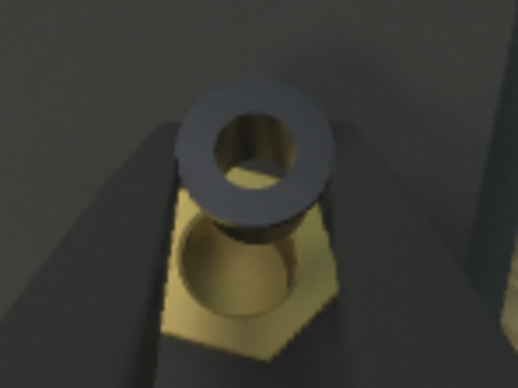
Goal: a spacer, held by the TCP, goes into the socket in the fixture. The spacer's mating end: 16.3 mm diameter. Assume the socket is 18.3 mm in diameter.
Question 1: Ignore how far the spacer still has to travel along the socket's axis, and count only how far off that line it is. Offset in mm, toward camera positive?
-6.6 mm
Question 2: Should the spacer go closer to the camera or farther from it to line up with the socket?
Closer
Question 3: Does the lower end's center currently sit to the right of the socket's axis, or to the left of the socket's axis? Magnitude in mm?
0.0 mm
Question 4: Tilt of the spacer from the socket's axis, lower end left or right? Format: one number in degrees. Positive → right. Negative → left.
6
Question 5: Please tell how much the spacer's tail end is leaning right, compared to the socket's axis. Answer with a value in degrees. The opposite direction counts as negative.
-6
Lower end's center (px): [257, 193]
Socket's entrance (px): [240, 257]
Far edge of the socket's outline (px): [254, 204]
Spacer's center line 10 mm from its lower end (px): [256, 170]
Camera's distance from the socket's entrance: 19.9 cm
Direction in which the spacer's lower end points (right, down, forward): [0.00, 0.37, 0.93]
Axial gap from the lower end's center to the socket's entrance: 12.4 mm
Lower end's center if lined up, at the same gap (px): [246, 234]
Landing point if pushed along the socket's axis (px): [250, 219]
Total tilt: 6°
